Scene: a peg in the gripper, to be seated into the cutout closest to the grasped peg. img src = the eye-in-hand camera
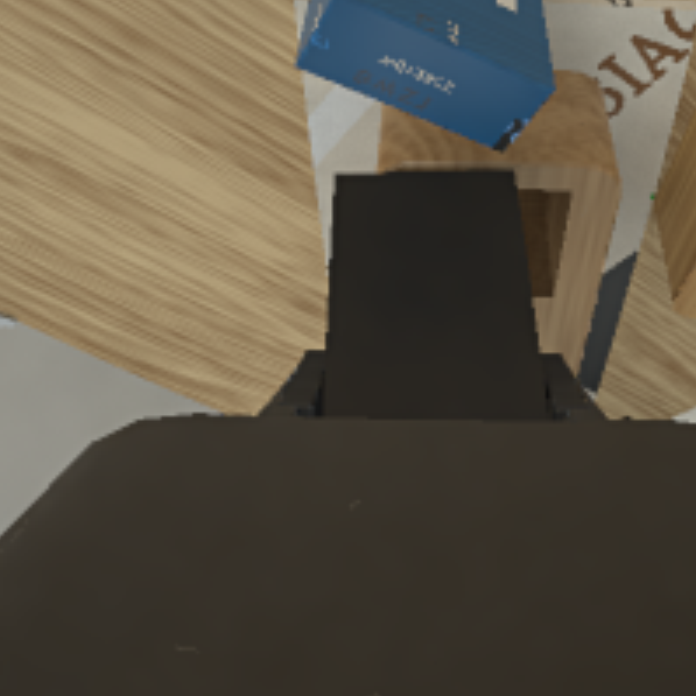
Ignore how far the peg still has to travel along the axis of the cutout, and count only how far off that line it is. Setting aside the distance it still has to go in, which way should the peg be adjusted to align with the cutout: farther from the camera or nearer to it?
Farther
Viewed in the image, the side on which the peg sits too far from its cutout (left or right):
Left
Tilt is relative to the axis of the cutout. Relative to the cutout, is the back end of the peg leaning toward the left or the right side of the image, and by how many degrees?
Toward the right side, 3 degrees
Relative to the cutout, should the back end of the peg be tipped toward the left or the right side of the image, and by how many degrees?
Toward the left side, 3 degrees
